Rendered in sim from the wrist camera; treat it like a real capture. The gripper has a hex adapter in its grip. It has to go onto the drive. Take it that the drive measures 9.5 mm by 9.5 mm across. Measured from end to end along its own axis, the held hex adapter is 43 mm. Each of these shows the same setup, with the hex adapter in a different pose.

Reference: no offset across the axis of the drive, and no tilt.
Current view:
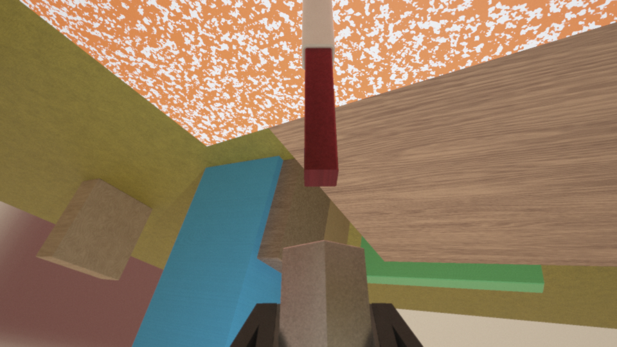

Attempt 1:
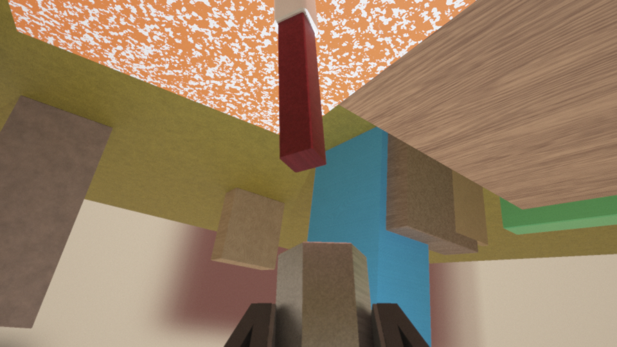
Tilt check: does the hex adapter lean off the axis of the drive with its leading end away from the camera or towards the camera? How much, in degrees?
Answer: away, 4°
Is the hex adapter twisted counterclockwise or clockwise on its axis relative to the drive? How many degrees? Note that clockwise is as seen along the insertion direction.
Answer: counterclockwise, 1°
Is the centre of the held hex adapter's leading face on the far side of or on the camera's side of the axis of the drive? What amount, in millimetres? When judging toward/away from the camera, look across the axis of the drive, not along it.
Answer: far side, 7.8 mm
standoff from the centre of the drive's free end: 22.7 mm

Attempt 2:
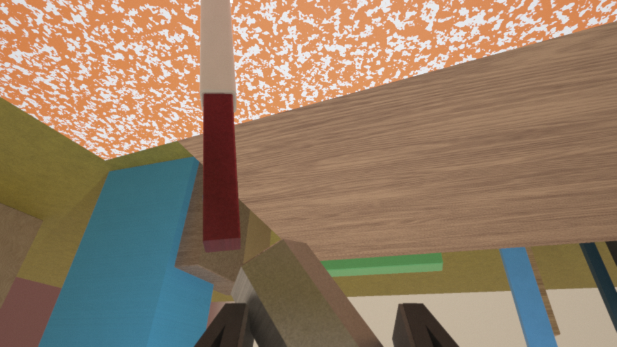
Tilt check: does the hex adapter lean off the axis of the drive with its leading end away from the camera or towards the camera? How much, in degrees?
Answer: away, 13°
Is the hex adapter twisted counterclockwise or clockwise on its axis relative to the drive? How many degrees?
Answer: clockwise, 17°
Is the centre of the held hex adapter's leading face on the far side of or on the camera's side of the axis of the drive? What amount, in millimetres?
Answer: camera's side, 5.0 mm
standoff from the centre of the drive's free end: 8.4 mm

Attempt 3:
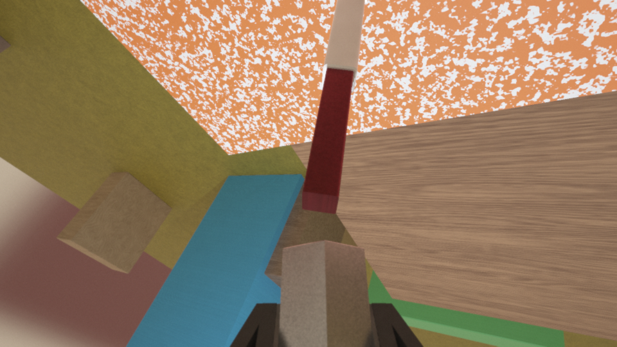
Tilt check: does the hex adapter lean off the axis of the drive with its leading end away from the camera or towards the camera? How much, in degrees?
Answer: towards, 3°
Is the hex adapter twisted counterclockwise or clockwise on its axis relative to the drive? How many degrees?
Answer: counterclockwise, 1°
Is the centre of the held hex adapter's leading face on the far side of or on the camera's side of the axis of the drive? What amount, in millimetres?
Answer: far side, 2.5 mm
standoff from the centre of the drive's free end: 13.1 mm

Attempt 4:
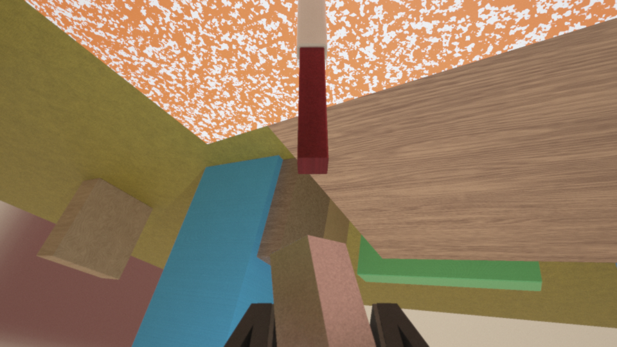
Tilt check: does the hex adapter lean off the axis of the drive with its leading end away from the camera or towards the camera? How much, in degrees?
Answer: away, 18°
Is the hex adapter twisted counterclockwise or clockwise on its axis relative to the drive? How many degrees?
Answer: 0°
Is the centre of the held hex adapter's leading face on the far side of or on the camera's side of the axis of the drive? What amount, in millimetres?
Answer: camera's side, 1.0 mm
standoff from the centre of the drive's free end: 29.9 mm

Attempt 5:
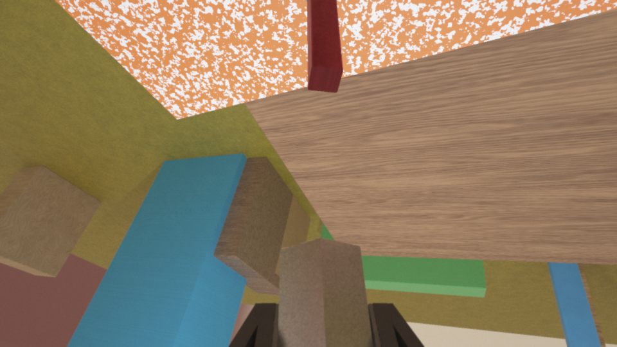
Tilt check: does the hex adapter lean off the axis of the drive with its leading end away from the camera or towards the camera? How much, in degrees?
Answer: away, 4°
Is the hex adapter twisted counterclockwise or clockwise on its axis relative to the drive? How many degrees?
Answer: counterclockwise, 9°
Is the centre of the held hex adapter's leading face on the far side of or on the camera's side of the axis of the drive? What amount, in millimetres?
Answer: far side, 12.3 mm
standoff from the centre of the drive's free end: 50.5 mm

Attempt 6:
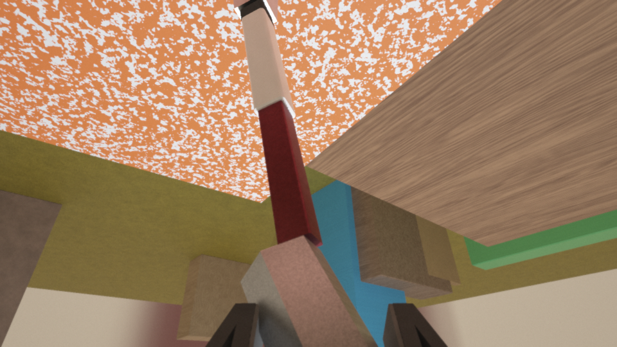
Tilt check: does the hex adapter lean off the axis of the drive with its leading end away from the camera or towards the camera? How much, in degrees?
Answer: away, 7°
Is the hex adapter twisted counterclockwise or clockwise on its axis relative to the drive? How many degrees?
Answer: counterclockwise, 1°
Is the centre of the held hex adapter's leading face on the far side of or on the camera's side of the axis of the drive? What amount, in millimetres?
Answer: far side, 0.4 mm
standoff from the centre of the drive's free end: 4.1 mm

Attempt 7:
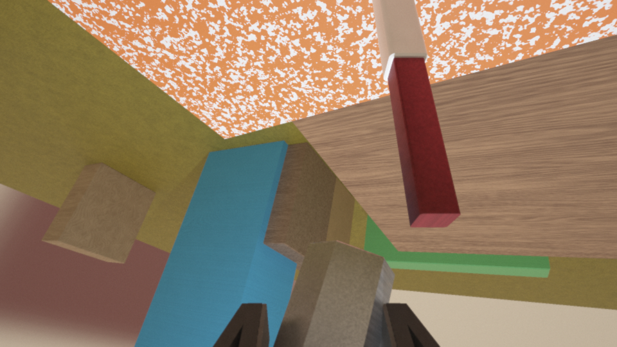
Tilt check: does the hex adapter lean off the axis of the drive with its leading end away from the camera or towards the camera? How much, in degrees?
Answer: away, 5°
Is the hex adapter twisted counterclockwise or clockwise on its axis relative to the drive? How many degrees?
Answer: counterclockwise, 25°
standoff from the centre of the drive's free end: 7.7 mm
